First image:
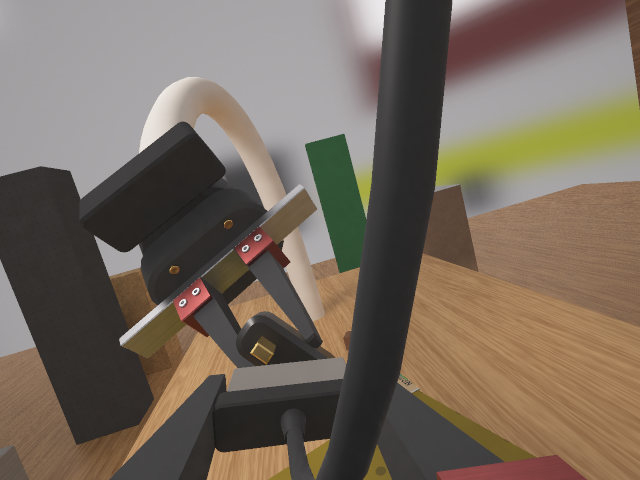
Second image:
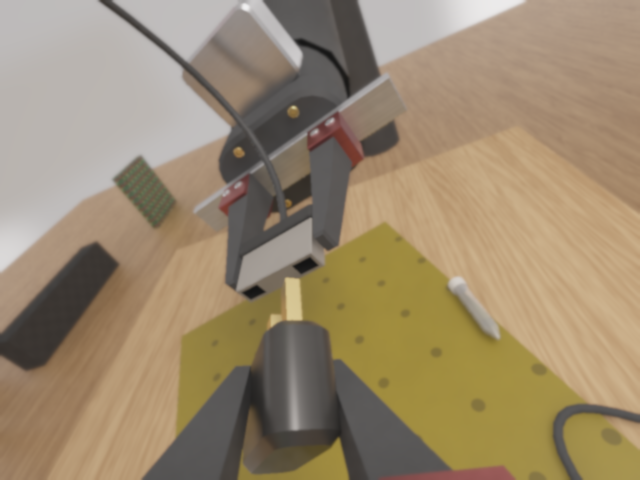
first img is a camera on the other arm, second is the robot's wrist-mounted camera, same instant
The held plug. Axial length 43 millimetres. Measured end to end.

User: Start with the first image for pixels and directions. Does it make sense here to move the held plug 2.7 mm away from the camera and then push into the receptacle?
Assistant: No. That move goes the wrong way. Swing the held plug's back end 10° towards the camera, pivoting on its tip. Twist it 39° clockwise, as seen from its back end. Shift the held plug 2.7 mm towards the camera. Then slide it straight in.
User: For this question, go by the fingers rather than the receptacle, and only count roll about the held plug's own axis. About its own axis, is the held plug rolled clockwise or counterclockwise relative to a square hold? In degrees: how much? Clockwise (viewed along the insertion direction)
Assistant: clockwise, 14°
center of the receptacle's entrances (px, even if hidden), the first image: (290, 375)
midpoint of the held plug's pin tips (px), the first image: (290, 373)
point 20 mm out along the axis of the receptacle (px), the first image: (288, 350)
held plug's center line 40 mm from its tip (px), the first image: (291, 350)
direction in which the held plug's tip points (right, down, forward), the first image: [0.06, -0.14, -0.99]
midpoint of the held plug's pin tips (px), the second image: (282, 301)
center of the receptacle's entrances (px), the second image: (278, 279)
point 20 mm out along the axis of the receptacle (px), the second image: (273, 331)
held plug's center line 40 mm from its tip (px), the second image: (286, 447)
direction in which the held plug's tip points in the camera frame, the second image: [-0.09, -0.76, 0.64]
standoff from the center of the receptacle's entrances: 7.5 mm
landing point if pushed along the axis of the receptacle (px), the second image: (283, 284)
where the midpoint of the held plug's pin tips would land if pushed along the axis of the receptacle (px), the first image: (291, 384)
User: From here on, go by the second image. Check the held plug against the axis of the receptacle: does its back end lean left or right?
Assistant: right
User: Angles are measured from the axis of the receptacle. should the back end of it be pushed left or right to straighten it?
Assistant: left
